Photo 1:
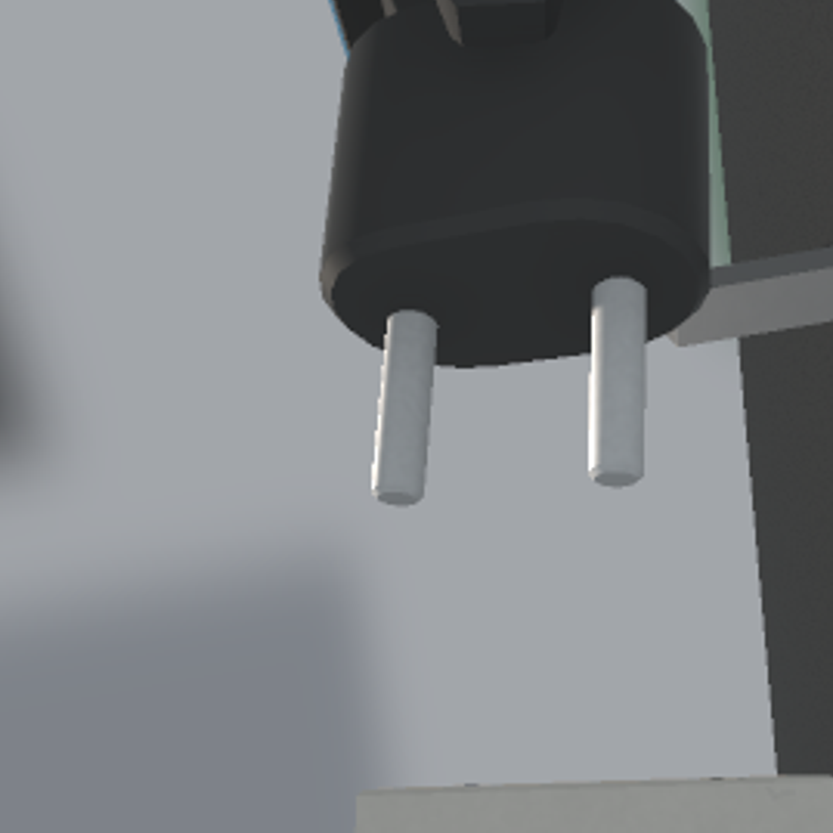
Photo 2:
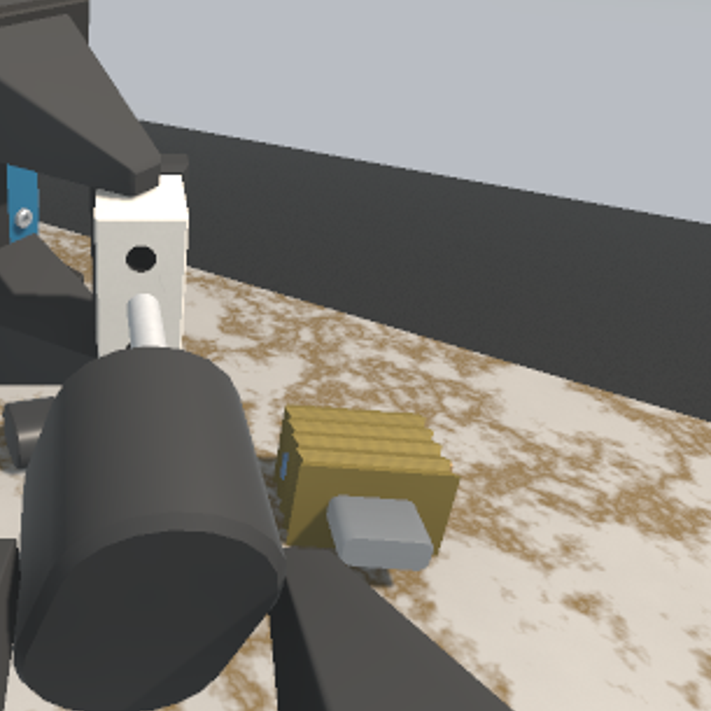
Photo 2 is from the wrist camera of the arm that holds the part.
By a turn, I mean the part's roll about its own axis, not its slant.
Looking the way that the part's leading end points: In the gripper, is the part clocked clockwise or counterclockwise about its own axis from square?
clockwise
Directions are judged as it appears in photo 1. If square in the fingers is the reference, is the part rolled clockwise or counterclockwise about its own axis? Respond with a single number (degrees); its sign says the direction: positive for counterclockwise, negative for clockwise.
19
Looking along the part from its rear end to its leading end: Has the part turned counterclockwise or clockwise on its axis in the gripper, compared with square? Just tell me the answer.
clockwise
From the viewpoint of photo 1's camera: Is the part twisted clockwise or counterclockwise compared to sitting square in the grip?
counterclockwise
